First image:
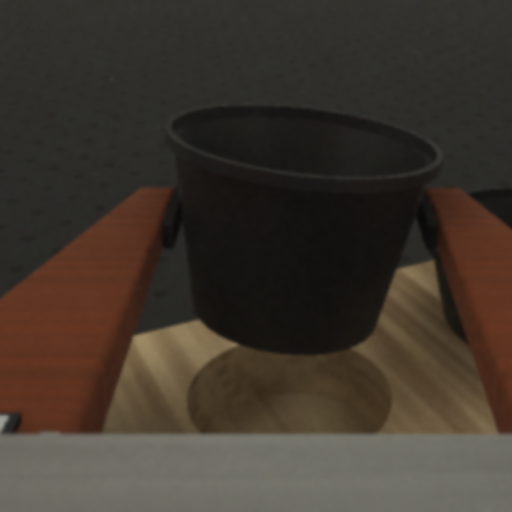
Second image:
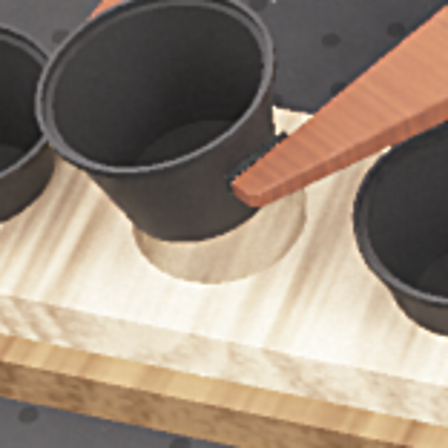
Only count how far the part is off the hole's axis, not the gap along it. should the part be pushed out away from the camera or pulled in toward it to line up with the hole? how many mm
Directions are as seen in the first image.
pulled in toward the camera, 2.9 mm

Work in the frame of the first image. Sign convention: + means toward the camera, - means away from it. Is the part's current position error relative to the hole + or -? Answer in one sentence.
The error is -.

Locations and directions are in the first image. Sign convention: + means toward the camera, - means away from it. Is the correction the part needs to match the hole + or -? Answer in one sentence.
The correction is +.

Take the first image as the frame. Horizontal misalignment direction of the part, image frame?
left

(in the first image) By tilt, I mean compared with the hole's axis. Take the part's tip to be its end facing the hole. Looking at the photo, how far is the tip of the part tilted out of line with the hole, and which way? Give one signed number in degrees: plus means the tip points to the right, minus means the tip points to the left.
-6.3°

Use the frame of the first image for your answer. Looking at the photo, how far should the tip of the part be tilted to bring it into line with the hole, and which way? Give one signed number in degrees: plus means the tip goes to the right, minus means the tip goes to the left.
6.3°

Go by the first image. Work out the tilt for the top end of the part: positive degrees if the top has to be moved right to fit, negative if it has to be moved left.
-6.3°

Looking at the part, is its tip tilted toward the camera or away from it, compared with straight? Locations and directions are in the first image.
toward

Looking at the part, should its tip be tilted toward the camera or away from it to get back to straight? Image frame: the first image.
away

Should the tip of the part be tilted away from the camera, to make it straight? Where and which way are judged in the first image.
Yes
